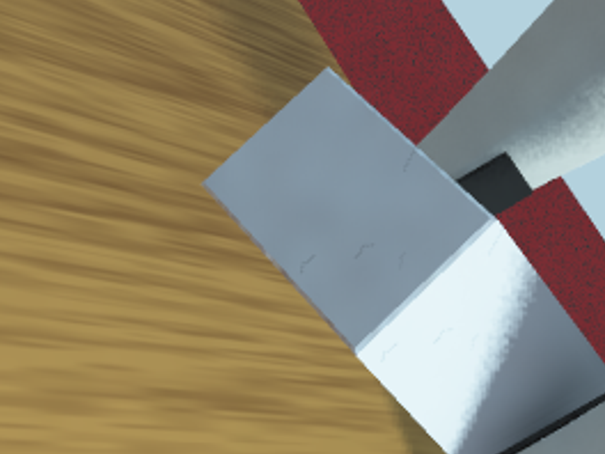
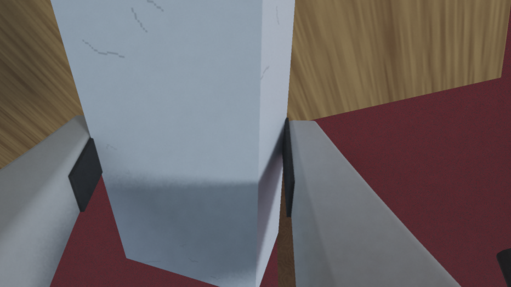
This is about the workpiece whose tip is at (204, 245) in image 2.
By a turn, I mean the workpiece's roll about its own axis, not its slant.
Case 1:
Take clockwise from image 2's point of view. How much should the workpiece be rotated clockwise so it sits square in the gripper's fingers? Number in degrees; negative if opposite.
-17.1
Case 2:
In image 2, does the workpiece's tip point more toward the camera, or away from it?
Away
